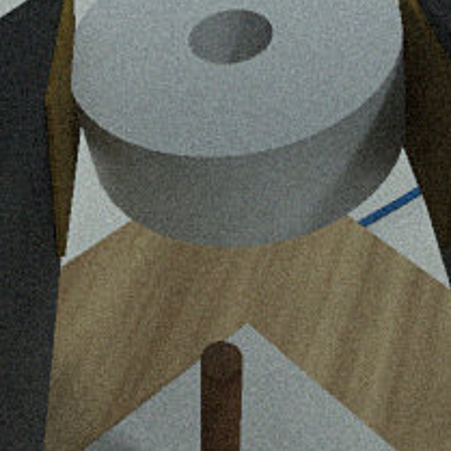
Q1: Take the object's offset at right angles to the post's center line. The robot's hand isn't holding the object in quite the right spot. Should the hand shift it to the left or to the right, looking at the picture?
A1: It should shift it to the left.

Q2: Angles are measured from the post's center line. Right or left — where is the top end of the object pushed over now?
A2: It is pushed over to the left.

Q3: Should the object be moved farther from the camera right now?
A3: Yes
